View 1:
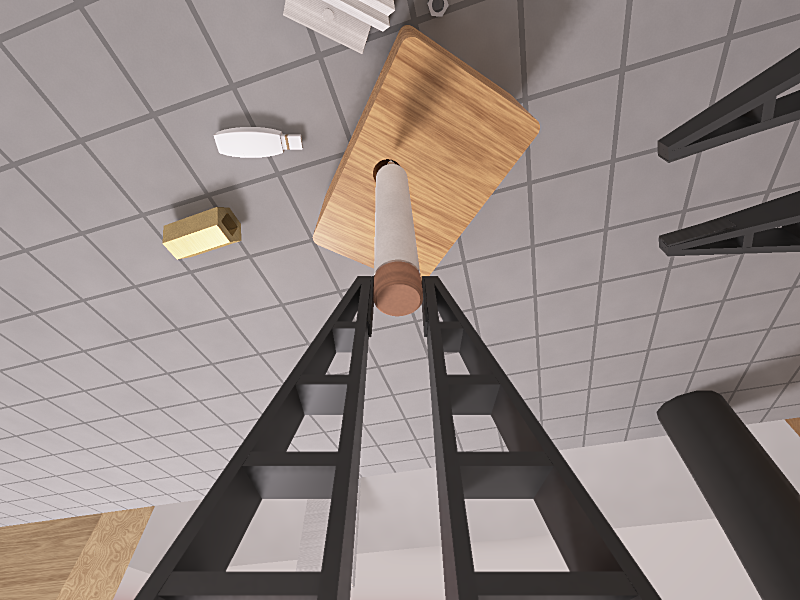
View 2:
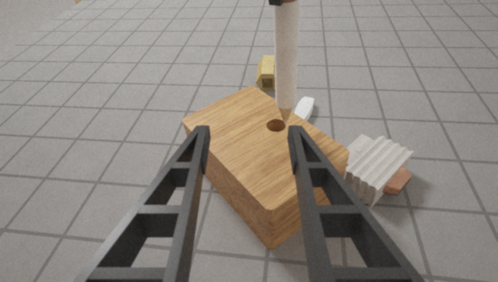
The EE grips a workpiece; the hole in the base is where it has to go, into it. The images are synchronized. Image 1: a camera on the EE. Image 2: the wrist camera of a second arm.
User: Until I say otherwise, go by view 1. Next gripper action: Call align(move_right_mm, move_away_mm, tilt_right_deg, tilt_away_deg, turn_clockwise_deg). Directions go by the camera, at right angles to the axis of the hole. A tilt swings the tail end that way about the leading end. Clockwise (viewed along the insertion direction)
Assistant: align(-1.5, 8.6, -1, -1, 0)
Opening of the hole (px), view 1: x=387, y=174
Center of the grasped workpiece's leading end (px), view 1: x=390, y=162
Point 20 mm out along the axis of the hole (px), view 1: x=387, y=190
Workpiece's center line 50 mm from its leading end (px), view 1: x=393, y=209
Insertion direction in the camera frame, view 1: [-0.01, -0.66, 0.75]
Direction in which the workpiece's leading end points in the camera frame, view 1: [-0.04, -0.66, 0.75]
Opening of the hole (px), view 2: x=276, y=125
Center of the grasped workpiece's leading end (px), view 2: x=285, y=124
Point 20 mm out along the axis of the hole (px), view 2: x=276, y=105
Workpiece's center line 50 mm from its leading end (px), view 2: x=285, y=68
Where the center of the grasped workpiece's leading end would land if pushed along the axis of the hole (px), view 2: x=285, y=129
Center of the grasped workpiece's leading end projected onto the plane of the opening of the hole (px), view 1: x=390, y=158
